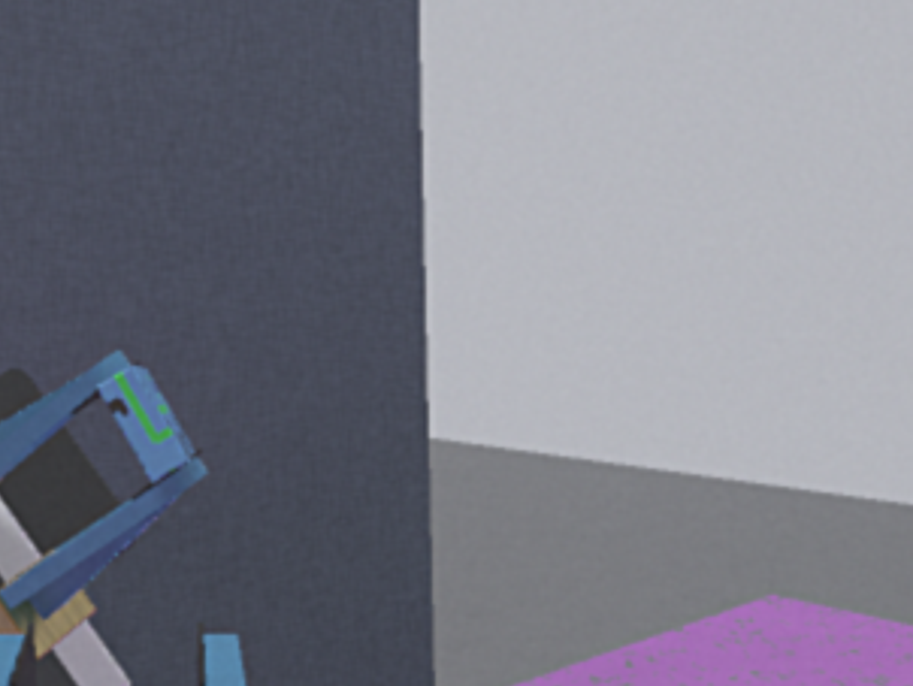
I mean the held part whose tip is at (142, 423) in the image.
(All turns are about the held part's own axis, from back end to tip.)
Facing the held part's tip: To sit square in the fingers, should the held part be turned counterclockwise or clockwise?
counterclockwise

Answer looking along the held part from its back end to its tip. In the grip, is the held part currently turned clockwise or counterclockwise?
counterclockwise

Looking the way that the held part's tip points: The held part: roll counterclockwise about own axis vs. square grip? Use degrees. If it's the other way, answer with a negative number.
6

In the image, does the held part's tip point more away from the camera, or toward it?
toward
